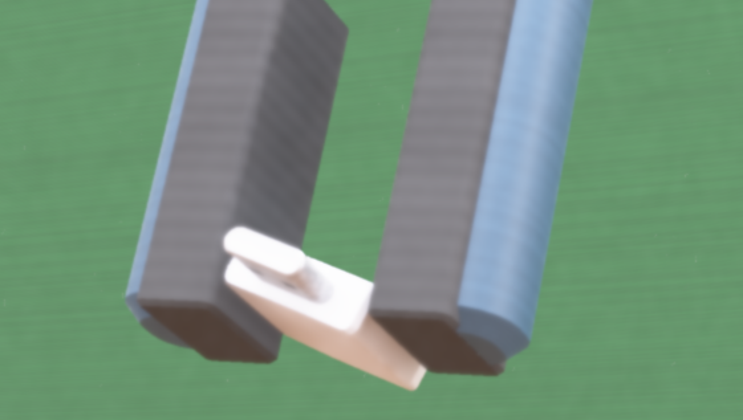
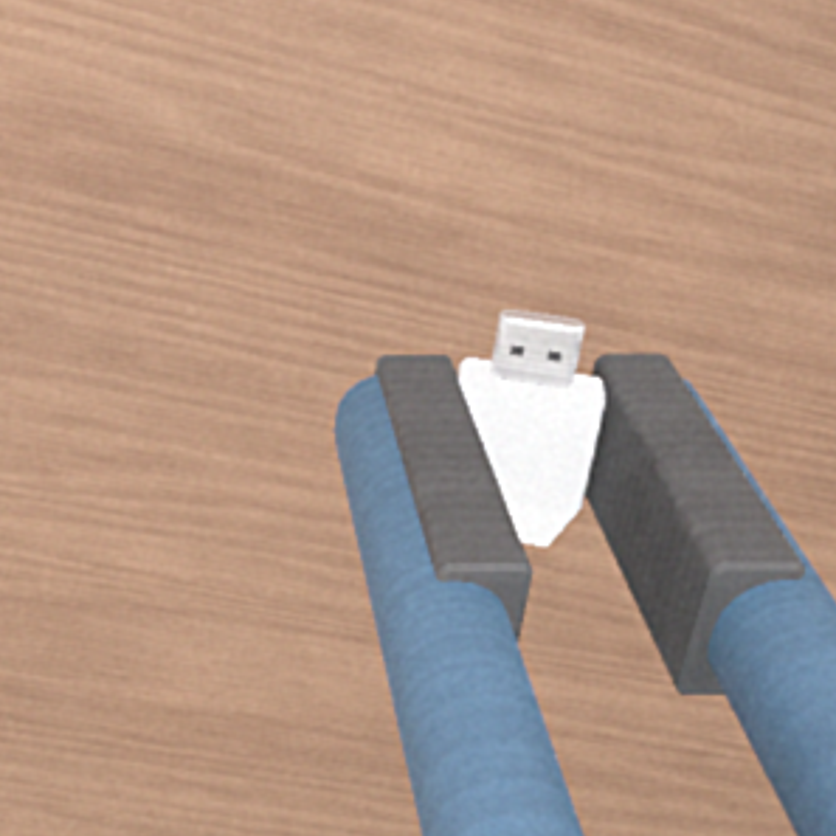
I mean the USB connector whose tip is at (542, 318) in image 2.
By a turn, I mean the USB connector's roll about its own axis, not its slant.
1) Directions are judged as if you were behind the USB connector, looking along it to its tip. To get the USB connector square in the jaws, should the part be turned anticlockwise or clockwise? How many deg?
Clockwise, 18 deg
